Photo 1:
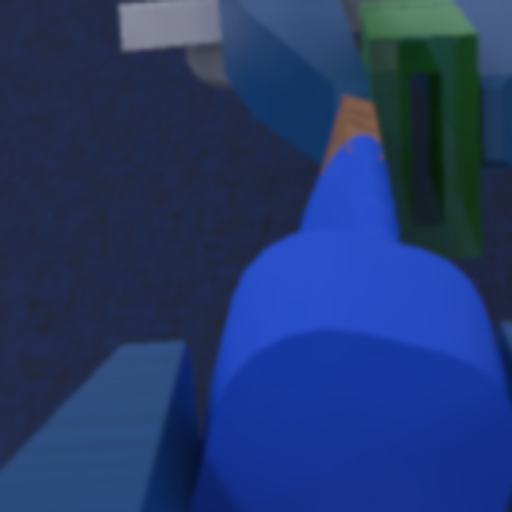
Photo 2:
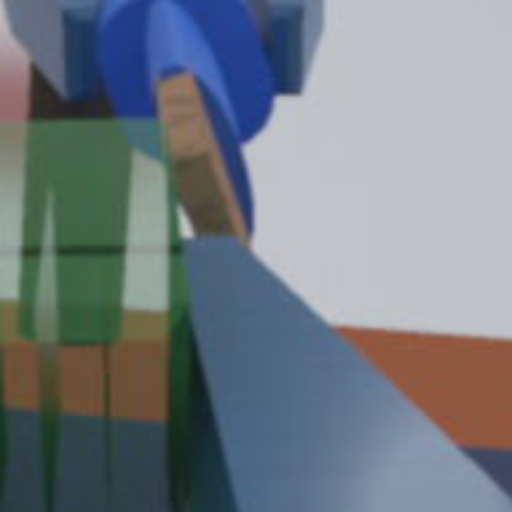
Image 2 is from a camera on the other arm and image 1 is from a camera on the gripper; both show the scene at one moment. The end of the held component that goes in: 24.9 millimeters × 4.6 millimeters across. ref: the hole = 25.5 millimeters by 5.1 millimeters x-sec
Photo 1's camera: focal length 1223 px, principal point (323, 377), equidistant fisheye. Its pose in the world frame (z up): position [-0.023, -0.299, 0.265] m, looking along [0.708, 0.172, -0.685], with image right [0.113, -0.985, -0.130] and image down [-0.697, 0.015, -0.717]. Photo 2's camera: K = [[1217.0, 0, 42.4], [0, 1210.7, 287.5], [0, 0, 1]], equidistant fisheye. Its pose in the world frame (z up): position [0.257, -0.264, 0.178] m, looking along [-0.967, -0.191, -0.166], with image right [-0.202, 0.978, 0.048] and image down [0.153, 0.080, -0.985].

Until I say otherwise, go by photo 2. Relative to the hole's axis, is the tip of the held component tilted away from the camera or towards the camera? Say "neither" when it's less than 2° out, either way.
neither
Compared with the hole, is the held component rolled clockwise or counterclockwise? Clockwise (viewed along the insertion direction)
Clockwise
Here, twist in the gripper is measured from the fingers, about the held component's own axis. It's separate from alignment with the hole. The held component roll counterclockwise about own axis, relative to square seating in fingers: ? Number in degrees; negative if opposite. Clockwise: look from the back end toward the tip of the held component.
-19
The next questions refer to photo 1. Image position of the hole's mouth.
(427, 151)
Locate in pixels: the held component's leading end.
(335, 173)
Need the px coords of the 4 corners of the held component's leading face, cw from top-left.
(342, 96), (370, 104), (329, 247), (302, 240)
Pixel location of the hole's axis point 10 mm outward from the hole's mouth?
(433, 169)
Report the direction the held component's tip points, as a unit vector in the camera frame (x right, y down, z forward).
[-0.01, -0.45, 0.90]
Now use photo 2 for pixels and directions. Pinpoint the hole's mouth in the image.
(81, 297)
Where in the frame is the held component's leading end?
(222, 255)
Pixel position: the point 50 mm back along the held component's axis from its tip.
(194, 110)
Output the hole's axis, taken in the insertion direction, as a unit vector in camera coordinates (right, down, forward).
[-0.05, 0.45, -0.89]
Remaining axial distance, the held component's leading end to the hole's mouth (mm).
9.5 mm
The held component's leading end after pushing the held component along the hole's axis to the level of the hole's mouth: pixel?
(229, 295)
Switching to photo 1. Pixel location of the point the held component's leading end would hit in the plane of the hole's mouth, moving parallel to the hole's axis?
(334, 156)
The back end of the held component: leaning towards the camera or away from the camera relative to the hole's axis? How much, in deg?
0°
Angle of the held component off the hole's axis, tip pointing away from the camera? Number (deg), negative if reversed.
0
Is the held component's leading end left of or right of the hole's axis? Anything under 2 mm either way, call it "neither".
Left
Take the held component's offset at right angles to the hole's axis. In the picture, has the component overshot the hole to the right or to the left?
It has overshot to the left.
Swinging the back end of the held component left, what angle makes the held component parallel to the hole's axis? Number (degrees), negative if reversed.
0
